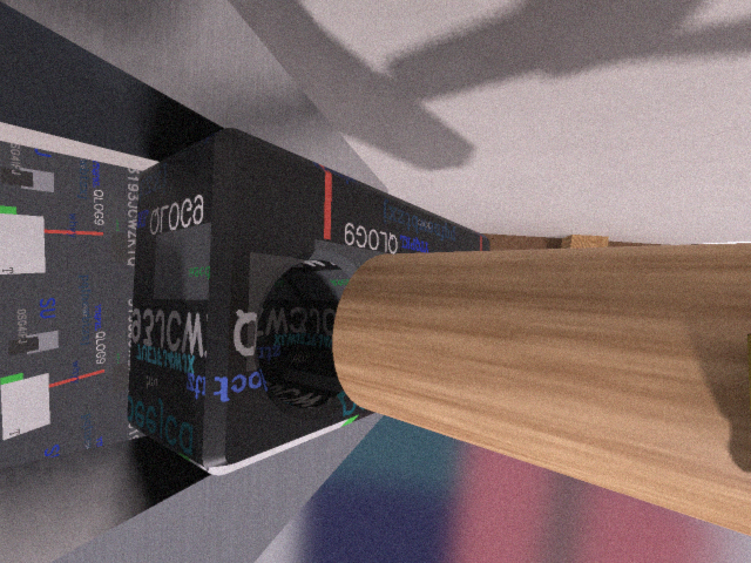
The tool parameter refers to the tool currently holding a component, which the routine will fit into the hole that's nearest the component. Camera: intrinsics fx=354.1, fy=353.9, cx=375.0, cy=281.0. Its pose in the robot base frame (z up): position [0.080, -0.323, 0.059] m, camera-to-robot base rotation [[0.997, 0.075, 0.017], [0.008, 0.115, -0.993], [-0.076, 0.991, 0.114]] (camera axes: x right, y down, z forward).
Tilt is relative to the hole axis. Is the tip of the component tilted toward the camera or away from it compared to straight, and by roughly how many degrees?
Away from the camera, 2°
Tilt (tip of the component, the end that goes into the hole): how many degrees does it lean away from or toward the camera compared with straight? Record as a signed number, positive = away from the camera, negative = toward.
2°
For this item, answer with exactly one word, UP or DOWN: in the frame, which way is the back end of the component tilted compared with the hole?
DOWN
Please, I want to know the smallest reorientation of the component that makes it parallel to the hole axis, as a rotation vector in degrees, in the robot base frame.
[-2, 2, -2]
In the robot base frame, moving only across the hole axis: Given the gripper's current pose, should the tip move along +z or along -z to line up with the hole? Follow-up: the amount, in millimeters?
1.8 mm +z
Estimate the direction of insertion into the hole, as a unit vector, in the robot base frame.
[-0.78, -0.60, 0.15]
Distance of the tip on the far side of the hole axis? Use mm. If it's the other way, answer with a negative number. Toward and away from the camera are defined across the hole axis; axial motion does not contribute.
-1.4
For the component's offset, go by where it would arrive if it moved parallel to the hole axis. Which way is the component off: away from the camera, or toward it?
toward
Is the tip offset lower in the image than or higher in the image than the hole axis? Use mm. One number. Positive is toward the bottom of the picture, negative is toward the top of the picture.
-1.5
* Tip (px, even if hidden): (379, 329)
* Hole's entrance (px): (326, 332)
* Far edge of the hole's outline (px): (370, 336)
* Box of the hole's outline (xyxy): [263, 259, 371, 409]
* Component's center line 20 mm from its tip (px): (488, 344)
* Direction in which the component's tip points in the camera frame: [-0.78, -0.02, 0.63]
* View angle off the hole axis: 45°
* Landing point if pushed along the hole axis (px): (322, 325)
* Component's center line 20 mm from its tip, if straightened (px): (490, 338)
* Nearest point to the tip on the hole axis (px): (383, 338)
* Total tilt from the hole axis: 3°
